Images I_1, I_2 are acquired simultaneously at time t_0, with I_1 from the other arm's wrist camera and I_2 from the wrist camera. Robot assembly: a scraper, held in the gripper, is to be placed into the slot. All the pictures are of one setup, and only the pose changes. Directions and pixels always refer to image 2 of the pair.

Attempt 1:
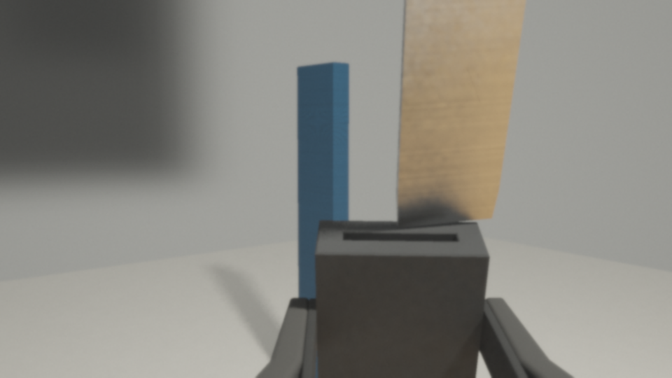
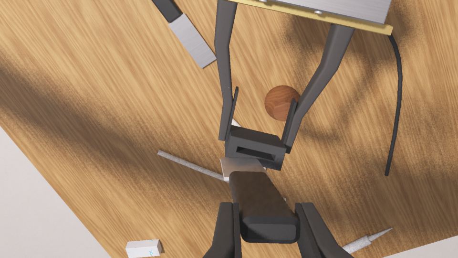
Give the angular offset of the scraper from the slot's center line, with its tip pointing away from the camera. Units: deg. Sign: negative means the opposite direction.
5
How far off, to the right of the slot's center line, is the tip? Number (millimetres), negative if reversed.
-12.1
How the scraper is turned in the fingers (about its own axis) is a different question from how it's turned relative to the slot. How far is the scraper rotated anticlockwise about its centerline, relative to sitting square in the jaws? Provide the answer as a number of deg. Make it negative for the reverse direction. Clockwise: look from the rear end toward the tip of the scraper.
-2
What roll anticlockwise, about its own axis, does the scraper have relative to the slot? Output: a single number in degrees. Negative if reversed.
11
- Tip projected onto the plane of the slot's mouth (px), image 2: [238, 157]

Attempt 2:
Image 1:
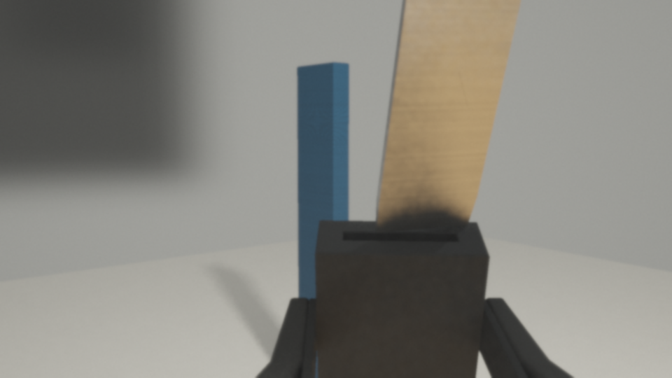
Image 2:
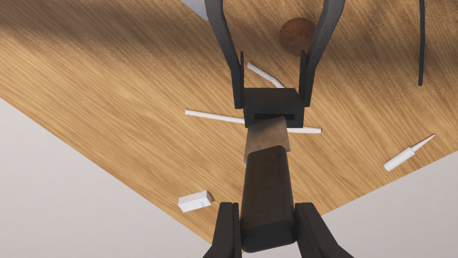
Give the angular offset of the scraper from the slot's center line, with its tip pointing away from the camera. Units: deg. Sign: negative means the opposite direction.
6
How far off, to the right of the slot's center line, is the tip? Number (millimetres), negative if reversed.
-5.7
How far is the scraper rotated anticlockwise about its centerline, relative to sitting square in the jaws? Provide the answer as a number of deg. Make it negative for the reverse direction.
18
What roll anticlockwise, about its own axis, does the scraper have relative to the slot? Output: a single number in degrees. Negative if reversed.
18
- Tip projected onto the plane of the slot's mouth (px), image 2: [266, 120]

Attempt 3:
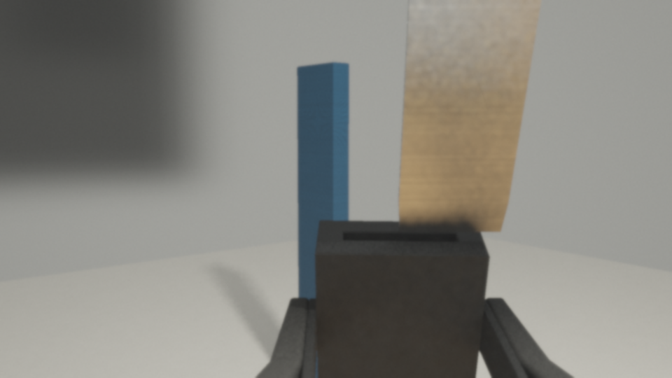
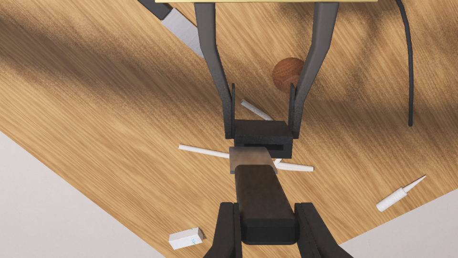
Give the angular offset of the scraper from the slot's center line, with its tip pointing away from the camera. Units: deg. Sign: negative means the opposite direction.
6
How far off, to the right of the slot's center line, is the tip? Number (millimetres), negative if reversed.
-10.8
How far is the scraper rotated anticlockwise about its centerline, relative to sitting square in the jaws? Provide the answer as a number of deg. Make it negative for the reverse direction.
0
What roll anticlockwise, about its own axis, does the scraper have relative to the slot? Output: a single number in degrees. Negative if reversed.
2
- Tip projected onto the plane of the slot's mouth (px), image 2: [247, 146]
